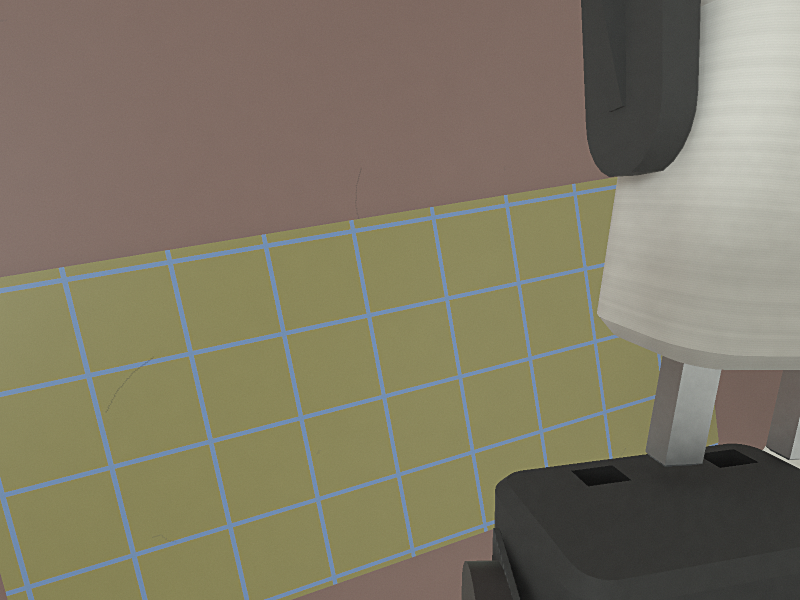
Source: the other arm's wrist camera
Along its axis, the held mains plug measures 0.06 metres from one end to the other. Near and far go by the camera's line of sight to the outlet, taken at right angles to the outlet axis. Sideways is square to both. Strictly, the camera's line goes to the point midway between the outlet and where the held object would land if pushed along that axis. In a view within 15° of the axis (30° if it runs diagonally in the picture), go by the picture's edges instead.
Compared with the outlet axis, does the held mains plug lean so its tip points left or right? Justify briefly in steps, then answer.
Tip at [734, 457]
30 mm back along its center line: [777, 258]
If it were straight, that would be at [752, 257]
The difference has a component of 26.2 px right
At about 8.75 px/mm, that's 26.2 / 8.75 = 3.0 mm
Its tail end leans asin(3.0 / 30) = 6° that way, so its tip points left
So: left
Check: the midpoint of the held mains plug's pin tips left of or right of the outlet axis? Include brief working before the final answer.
Tip at [734, 457], outlet at [665, 466]
Gap along the axis ≈ 2.0 mm
Pushed straight in, it lands at [733, 469]
Its miss has a component of 68.8 px right
Scale that way ≈ 7.76 px/mm
Offset = 68.8 / 7.76 = 8.9 mm
So: right
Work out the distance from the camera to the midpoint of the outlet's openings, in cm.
9.2 cm
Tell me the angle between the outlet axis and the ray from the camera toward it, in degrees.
65°
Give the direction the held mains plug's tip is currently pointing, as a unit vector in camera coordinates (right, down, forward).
[-0.08, 0.98, 0.19]
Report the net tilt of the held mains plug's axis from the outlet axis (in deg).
6°
